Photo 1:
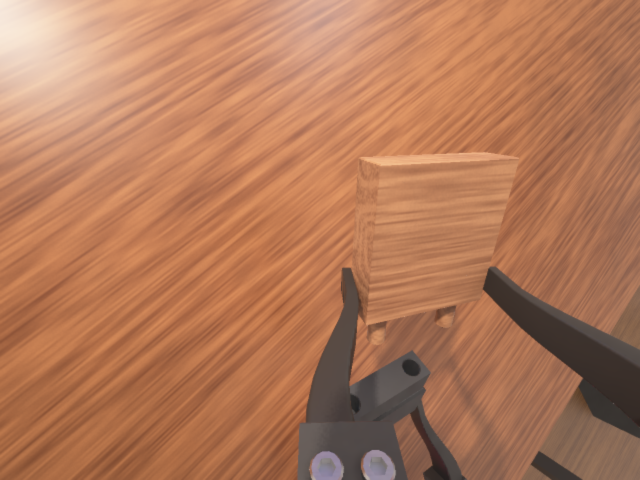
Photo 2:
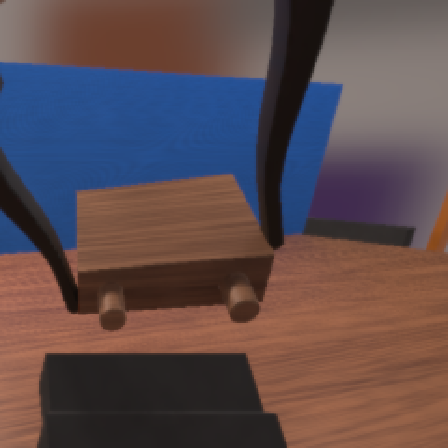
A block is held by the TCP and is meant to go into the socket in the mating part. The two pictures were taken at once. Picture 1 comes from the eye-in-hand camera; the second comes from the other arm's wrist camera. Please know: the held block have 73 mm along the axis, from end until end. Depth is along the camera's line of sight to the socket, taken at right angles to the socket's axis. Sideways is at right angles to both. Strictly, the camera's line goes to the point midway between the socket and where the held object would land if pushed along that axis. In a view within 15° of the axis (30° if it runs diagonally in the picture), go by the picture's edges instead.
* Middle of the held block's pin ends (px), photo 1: (410, 331)
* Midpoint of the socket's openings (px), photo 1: (382, 384)
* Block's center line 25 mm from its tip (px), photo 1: (418, 281)
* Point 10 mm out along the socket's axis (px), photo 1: (385, 374)
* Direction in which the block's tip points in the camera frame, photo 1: [-0.01, 0.91, 0.40]
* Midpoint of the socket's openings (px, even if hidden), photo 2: (138, 368)
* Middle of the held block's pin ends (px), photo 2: (177, 317)
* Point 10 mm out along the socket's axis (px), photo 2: (131, 336)
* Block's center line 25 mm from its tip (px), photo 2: (166, 270)
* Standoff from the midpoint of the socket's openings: 22.0 mm
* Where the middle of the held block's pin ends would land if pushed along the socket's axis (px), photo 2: (193, 384)
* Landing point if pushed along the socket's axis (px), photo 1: (400, 356)

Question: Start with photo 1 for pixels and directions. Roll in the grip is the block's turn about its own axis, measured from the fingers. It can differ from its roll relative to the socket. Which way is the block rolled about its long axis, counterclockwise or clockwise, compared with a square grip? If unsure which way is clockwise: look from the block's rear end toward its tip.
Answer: Counterclockwise

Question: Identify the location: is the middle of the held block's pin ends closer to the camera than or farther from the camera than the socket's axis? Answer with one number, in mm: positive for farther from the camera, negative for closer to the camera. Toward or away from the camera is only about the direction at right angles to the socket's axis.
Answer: 16.9

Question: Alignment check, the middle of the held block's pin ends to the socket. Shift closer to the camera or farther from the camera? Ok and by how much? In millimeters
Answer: 16.9 mm closer

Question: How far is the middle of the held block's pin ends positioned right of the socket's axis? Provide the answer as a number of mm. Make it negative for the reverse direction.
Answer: 3.3

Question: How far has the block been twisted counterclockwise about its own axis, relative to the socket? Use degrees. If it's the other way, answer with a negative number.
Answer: -10

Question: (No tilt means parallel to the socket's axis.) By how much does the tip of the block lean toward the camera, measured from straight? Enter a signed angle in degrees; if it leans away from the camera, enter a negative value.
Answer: 14°

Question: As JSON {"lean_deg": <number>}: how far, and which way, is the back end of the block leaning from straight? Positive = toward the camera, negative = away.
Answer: {"lean_deg": -14}

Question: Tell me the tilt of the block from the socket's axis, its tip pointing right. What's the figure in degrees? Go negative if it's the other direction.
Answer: 8

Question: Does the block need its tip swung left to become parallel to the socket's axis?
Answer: Yes
